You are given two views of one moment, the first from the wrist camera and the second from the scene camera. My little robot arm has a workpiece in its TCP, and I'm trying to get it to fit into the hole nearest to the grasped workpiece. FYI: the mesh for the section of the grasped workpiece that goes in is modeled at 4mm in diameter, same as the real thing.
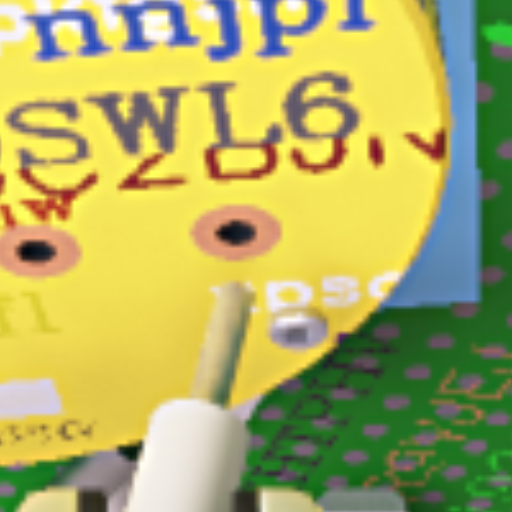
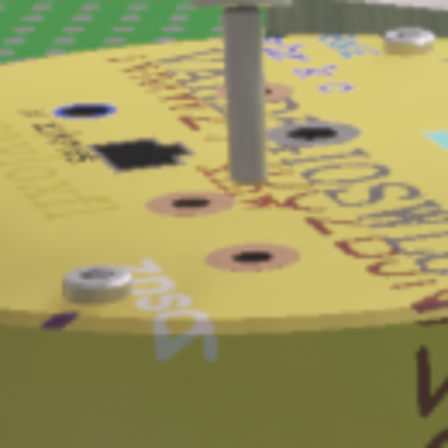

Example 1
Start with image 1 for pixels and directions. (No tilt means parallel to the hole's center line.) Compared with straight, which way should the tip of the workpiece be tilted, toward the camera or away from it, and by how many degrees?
Toward the camera, 4°
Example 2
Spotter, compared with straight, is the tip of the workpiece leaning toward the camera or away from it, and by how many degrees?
Away from the camera, 4°
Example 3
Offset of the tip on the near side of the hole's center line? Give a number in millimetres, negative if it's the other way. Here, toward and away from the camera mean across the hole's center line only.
0.0
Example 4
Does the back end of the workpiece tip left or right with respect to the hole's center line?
left
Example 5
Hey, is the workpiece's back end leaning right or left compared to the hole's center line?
left
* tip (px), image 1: [237, 290]
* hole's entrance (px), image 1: [236, 232]
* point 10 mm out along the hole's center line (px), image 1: [238, 309]
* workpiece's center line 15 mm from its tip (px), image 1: [207, 405]
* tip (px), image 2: [248, 185]
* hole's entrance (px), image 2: [252, 257]
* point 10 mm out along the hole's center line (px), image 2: [247, 162]
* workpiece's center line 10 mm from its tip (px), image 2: [244, 86]
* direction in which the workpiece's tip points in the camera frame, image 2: [0.02, 0.99, 0.13]
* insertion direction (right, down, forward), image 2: [0.00, 0.93, 0.36]
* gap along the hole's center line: 7.6 mm
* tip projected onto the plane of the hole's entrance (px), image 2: [252, 257]
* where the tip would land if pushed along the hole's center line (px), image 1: [235, 232]
